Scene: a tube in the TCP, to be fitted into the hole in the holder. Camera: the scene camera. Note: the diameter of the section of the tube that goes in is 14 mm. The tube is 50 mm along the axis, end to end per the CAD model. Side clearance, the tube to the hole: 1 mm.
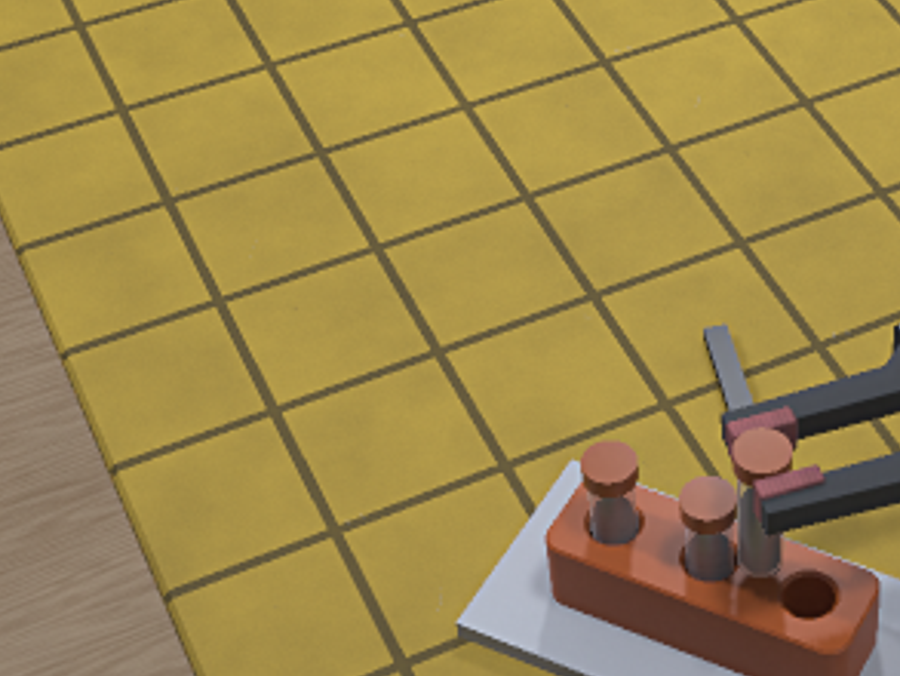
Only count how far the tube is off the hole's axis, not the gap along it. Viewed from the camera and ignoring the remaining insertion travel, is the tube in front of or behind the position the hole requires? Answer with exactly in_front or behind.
behind
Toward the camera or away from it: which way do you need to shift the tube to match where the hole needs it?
Toward
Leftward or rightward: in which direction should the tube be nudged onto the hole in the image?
Rightward
